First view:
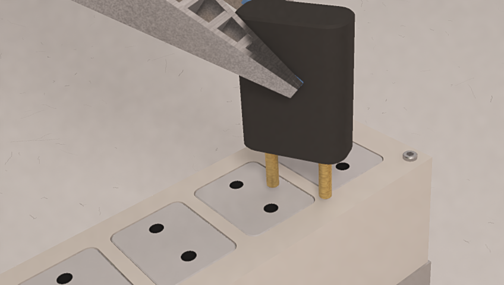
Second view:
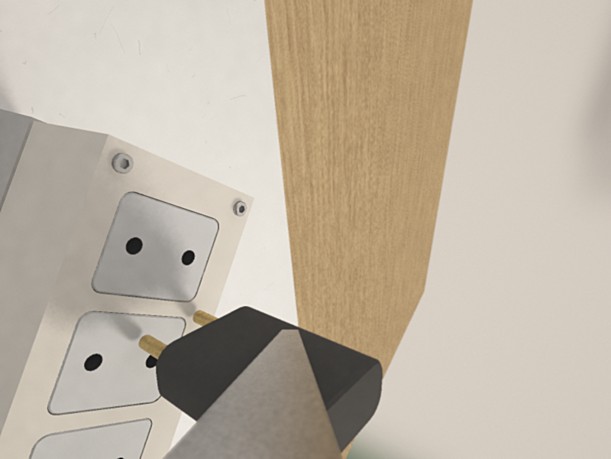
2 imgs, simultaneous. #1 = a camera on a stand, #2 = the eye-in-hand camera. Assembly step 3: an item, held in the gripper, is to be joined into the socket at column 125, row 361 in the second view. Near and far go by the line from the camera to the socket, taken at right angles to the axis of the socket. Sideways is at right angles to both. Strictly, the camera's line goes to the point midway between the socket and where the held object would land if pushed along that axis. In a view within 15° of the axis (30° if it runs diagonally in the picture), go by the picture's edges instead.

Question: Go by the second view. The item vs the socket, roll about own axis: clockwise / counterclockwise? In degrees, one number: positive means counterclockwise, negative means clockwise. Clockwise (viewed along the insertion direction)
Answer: 27

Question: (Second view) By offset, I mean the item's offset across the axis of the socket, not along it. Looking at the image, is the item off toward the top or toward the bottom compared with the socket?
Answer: It's off toward the top of the image.

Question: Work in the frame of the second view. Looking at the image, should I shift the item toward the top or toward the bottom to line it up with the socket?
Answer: Shift it toward the bottom of the image.

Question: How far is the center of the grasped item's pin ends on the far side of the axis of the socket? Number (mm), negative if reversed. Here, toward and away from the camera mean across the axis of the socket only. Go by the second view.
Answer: 4.6

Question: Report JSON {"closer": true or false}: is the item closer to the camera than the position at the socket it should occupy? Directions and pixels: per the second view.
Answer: {"closer": false}
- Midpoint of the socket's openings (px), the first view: (253, 196)
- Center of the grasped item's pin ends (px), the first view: (298, 190)
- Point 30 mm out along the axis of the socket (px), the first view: (243, 121)
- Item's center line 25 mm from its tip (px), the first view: (296, 126)
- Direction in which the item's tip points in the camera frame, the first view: [0.06, 0.85, 0.52]
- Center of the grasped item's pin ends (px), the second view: (172, 327)
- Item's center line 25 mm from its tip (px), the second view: (226, 357)
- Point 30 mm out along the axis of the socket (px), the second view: (186, 411)
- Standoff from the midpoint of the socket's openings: 1.9 mm
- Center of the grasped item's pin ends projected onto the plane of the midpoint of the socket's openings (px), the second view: (168, 325)
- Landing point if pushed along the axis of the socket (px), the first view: (299, 195)
